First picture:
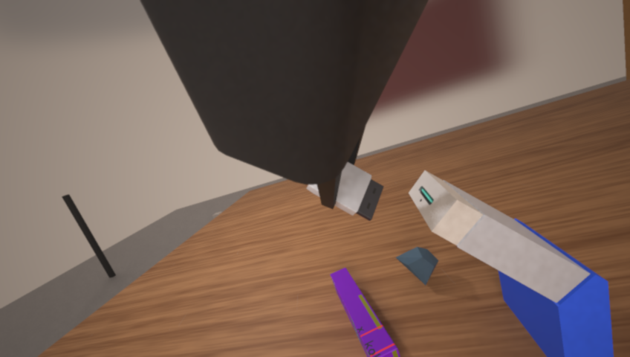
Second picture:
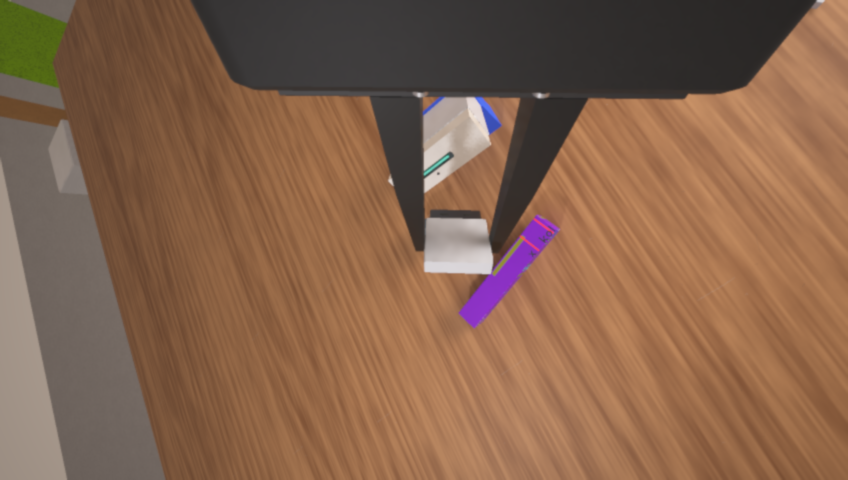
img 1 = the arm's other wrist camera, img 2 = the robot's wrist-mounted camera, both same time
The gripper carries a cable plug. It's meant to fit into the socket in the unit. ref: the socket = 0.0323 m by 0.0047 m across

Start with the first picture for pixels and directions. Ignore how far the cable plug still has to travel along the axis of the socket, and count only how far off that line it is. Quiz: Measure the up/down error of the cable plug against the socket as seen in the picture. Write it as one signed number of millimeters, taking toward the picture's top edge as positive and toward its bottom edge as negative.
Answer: -23 mm

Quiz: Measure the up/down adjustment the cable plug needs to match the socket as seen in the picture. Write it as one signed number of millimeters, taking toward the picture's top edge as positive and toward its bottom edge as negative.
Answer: +23 mm

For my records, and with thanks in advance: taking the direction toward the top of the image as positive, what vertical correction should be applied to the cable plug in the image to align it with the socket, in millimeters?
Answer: +23 mm

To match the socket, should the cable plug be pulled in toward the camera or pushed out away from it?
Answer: Pulled in

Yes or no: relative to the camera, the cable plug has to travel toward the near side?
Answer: Yes
